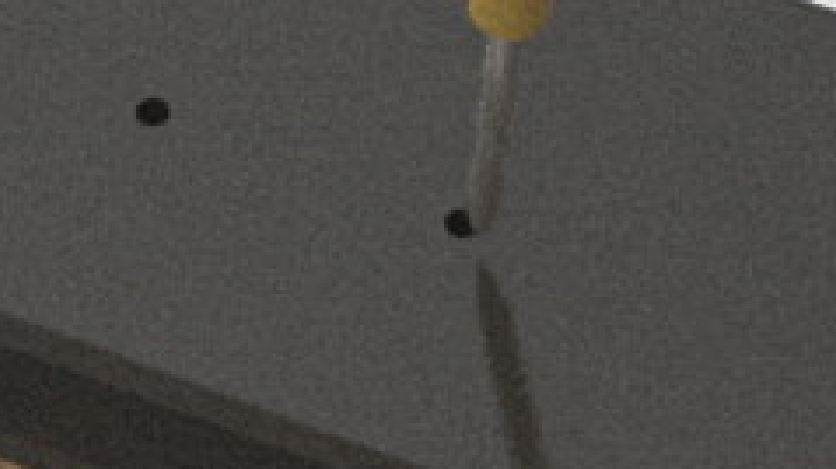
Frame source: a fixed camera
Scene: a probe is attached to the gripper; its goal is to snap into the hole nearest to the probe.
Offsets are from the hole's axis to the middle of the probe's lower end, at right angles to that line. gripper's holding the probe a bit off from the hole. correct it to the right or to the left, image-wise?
to the left
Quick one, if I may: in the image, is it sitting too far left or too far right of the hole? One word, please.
right
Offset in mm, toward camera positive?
2.3 mm
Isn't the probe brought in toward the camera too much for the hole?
Yes
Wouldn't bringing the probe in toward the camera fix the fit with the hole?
No
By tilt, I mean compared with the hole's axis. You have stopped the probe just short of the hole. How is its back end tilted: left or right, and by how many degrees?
Right, 2°
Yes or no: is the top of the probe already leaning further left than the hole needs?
no
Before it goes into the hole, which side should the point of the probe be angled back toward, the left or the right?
It should be angled back toward the right.
